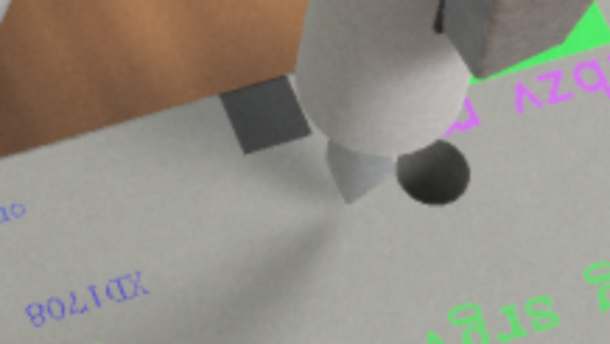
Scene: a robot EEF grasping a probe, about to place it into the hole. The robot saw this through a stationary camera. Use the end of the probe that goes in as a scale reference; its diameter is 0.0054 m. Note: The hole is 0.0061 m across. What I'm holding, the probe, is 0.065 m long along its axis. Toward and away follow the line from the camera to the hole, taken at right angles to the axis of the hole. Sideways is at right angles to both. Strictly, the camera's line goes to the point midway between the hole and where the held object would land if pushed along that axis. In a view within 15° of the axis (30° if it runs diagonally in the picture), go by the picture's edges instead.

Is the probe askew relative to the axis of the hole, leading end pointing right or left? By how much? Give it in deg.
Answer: 2° right
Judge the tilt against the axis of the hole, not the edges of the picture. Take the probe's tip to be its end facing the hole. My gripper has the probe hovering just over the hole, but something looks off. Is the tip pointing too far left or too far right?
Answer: Too far right.
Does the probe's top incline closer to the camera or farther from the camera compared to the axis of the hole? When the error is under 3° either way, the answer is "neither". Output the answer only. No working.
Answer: neither
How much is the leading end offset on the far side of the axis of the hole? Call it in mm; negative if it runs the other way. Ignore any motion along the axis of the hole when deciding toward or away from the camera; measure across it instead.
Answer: -5.9
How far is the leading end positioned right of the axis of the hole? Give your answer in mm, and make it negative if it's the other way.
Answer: -5.4
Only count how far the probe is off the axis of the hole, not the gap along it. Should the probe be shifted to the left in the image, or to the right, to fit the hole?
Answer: It should be shifted to the right.
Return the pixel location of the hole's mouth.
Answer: [432, 171]
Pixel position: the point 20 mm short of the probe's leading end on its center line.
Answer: [377, 89]
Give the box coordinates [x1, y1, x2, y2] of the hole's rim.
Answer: [395, 138, 470, 205]
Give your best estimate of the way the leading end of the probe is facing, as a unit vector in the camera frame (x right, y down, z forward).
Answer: [0.02, 0.48, 0.88]
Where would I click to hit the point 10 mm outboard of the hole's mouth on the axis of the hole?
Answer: [454, 117]
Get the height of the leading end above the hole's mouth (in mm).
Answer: 1.4
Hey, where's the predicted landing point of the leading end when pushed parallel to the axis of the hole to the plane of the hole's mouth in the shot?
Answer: [346, 207]
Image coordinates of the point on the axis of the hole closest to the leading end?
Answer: [435, 164]
